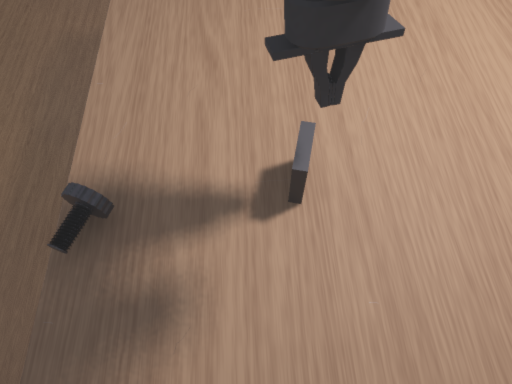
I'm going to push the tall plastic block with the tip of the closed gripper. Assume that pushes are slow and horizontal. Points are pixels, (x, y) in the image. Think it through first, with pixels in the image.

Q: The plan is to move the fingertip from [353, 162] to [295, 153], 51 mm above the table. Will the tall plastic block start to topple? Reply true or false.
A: Center of mass: [301, 164]
The push is 51 mm up, and the edge of the base is 7 mm past the center of mass.
Tipping takes table friction over about 0.1, and most tables have more.
Answer: true
